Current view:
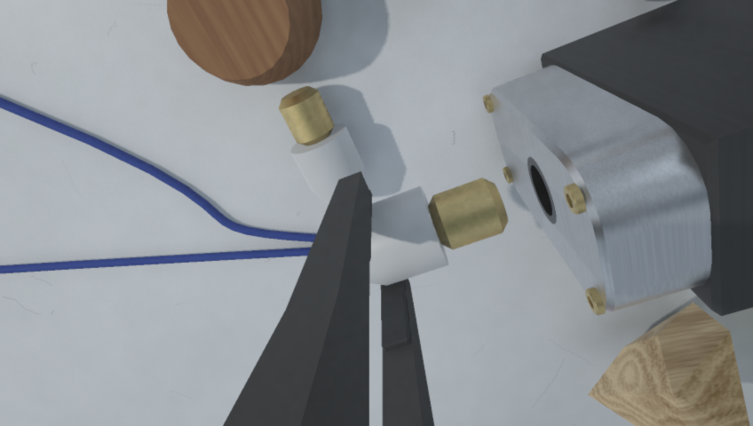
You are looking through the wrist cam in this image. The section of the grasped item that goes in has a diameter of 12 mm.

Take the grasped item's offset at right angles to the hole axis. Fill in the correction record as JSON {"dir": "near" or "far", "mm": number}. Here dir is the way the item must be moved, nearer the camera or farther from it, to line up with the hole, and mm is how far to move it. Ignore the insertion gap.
{"dir": "far", "mm": 12.1}
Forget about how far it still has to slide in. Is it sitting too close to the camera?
Yes
